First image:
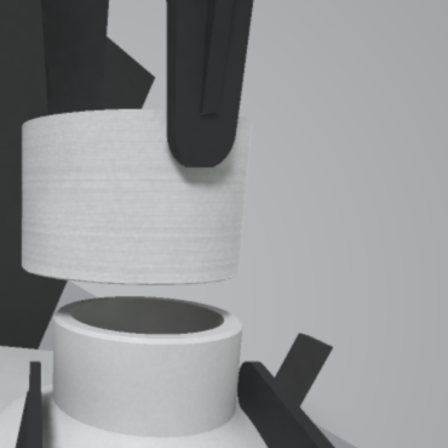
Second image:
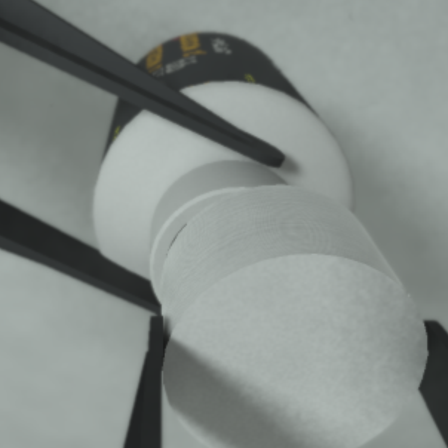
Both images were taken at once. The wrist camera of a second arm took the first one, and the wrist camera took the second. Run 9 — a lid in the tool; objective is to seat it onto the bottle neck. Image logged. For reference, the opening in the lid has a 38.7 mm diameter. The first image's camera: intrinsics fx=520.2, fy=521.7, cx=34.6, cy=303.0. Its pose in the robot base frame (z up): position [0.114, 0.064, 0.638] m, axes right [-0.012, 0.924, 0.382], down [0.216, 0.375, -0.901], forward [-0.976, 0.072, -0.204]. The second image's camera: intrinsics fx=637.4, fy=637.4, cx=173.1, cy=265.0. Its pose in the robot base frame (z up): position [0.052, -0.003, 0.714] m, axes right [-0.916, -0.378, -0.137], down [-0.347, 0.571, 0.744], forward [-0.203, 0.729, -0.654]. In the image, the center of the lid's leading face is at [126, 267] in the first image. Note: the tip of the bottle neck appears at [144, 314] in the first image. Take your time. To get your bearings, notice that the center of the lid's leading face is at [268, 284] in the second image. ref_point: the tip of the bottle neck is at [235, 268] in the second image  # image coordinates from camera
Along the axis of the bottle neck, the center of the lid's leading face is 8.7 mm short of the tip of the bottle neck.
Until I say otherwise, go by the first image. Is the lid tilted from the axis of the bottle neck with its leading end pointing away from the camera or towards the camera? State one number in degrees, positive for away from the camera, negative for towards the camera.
-1

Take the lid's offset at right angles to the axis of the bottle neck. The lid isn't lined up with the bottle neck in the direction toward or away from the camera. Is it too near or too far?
Too far

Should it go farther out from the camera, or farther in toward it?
Farther in toward the camera, 4 mm.
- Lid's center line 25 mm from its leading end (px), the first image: [132, 142]
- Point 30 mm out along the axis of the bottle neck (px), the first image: [152, 159]
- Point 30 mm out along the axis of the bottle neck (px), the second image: [253, 350]
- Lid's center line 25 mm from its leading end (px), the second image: [291, 360]
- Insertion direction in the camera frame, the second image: [-0.02, -0.47, 0.88]
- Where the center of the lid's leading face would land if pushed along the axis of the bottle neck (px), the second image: [262, 264]
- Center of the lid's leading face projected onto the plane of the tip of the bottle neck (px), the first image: [125, 308]
